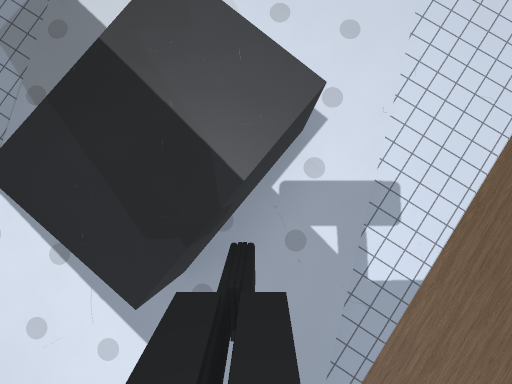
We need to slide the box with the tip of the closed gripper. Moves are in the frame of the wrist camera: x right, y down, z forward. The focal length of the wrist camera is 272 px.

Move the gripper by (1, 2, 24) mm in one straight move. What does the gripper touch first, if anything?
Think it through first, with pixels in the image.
Path of the gripper's tip: (243, 262) to (246, 254)
Height above the table: 57 mm to 33 mm
Nothing is in the way.
Answer: Nothing

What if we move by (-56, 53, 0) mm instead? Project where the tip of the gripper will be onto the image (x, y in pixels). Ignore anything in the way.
(130, 368)

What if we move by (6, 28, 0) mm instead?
(254, 317)
